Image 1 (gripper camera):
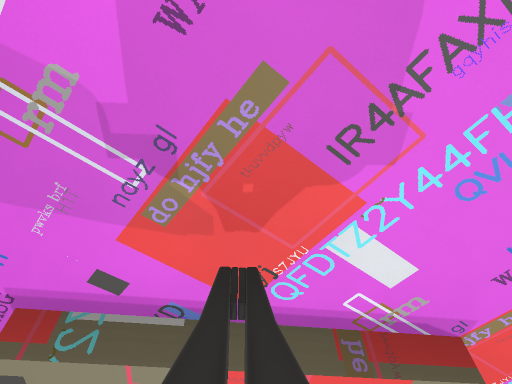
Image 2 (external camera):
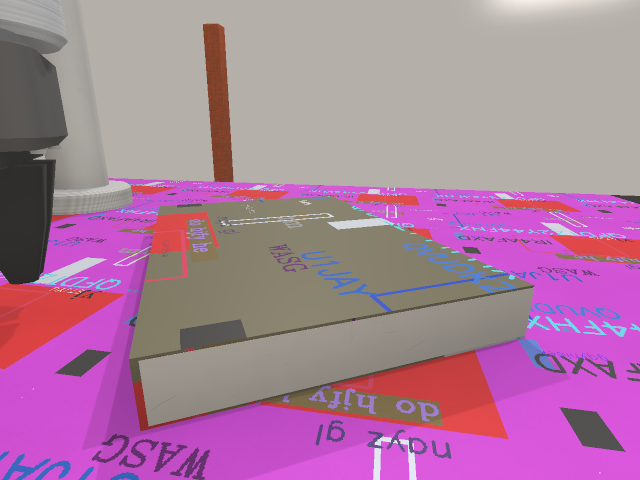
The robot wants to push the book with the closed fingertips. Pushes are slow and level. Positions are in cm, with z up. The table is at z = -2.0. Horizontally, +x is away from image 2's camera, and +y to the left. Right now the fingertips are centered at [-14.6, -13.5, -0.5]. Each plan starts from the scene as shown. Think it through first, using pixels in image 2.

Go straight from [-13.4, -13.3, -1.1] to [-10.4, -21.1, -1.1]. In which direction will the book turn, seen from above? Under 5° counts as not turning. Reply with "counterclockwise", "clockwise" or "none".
Center of mass: [285, 251]
Path: [46, 281] to [230, 261]
Looking along the push, its line passes 0.1 cm left of the center of mass.
That leaves almost no lever to turn it.
Answer: none

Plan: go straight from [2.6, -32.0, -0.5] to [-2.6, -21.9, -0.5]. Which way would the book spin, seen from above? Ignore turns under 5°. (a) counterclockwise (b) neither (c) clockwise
Center of mass: [285, 251]
Path: [388, 204] to [264, 216]
Looking along the push, its line passes 7.1 cm right of the center of mass.
Pushing on the right turns it counterclockwise.
Answer: a

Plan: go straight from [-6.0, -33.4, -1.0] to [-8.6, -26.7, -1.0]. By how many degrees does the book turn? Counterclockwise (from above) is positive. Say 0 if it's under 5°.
Center of mass: [285, 251]
Path: [434, 238] to [332, 249]
Looking along the push, its line passes 0.1 cm left of the center of mass.
That leaves almost no lever to turn it.
Answer: 0

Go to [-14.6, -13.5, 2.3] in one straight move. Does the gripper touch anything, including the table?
Path of the gripper's tip: [27, 278] to [13, 216]
Height above the table: 1.5 cm to 4.3 cm
Nothing is in the way.
Answer: No.

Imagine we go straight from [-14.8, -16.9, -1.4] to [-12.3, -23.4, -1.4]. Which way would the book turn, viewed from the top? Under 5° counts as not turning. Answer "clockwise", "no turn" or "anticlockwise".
Center of mass: [285, 251]
Path: [108, 300] to [268, 278]
Looking along the push, its line passes 2.5 cm right of the center of mass.
Pushing on the right turns it counterclockwise.
Answer: anticlockwise

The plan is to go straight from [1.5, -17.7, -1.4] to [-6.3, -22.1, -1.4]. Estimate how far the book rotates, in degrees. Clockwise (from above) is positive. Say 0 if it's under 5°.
Center of mass: [285, 251]
Path: [222, 215] to [260, 242]
Looking along the push, its line passes 0.1 cm right of the center of mass.
That leaves almost no lever to turn it.
Answer: 0
